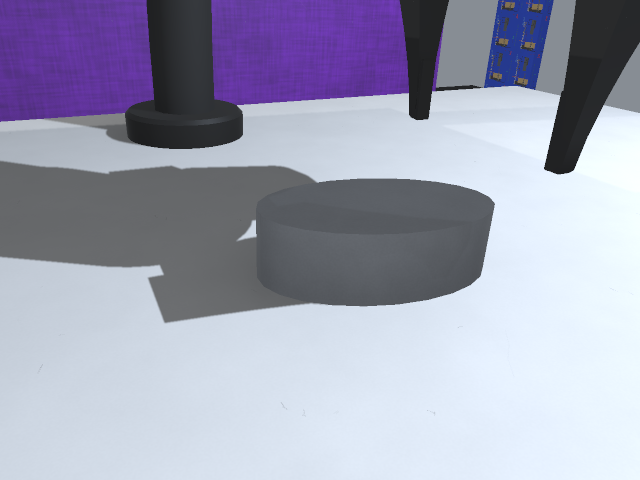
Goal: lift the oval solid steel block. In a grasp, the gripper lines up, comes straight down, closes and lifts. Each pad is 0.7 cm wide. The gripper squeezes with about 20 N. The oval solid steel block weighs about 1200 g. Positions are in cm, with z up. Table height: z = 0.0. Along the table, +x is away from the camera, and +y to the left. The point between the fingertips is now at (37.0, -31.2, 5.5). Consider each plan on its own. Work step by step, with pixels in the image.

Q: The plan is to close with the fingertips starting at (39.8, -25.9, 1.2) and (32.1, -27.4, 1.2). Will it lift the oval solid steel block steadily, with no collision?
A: Open fingertips: (343, 205) and (392, 284)
Their height above the table: 1.2 cm
Way in: clear.
The fingers overlap it by 1.9 cm from their tips.
Width at the pads: 6.0 cm
Once gripped, the pads press on it head-on.
Weight: about 1200 g
Center of mass: (375, 236), 0.4 cm horizontally from the middle of where it's gripped
The pads can hold that.
Answer: Yes.

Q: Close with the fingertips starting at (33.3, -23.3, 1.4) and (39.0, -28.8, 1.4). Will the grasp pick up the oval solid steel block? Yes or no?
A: Open fingertips: (283, 261) and (403, 211)
Their height above the table: 1.4 cm
Way in: a finger hits the oval solid steel block at (277, 220).
Answer: No

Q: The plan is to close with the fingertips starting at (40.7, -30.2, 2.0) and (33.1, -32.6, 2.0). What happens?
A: Open fingertips: (428, 188) and (525, 258)
Their height above the table: 2.0 cm
Way in: clear.
The fingers overlap it by 1.1 cm from their tips.
They meet a corner or a slope.
That's too steep for friction to hold.
Answer: It slips out of the fingers as they lift.
